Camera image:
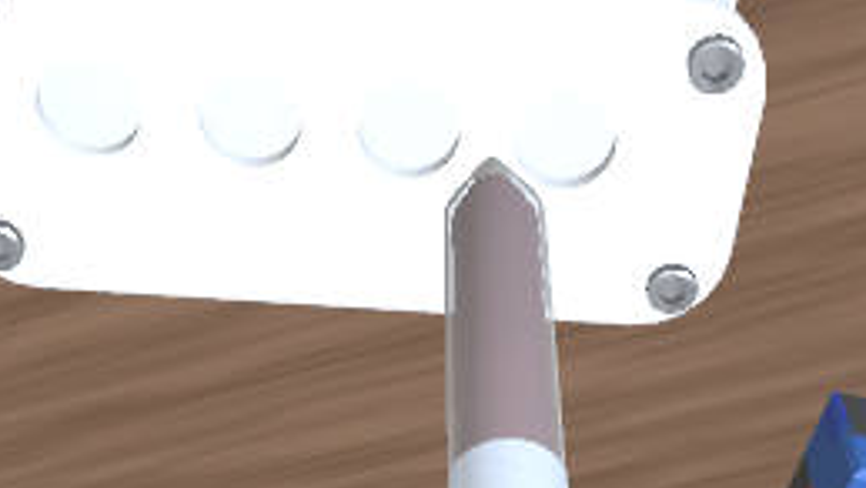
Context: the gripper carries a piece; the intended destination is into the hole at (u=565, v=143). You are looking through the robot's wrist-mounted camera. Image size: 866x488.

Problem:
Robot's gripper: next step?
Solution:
Shift the piece 0.71 cm to the right and 0.15 cm further from the camera. Then push it straight in.
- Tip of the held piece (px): (492, 168)
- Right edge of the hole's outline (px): (616, 139)
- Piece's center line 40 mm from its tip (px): (505, 453)
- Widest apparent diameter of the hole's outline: 102 px
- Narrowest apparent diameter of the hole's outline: 92 px
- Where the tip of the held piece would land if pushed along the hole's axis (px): (490, 134)
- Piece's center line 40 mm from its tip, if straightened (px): (503, 440)
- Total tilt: 2 degrees
